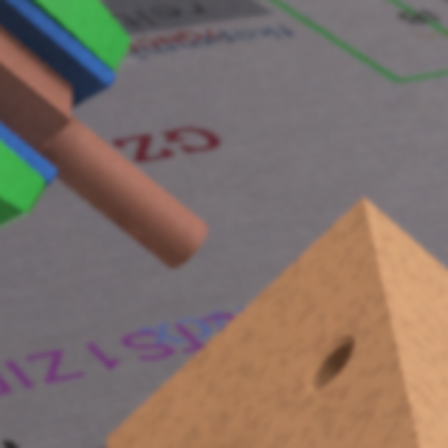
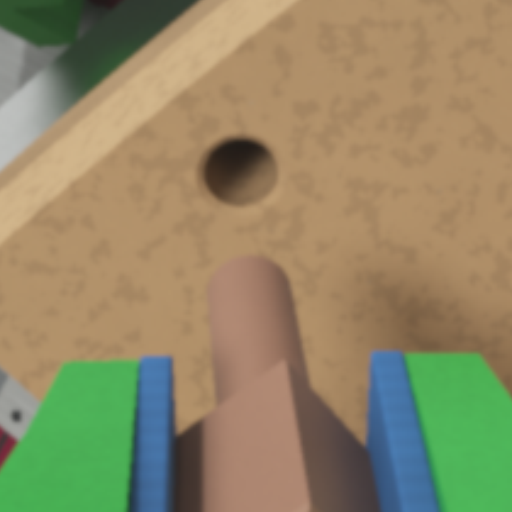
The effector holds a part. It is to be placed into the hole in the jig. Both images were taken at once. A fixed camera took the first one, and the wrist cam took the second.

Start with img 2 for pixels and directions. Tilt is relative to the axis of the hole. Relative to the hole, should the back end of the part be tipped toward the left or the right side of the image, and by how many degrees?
Toward the left side, 1.9 degrees
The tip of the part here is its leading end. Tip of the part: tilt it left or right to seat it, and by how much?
Right by 1.9°
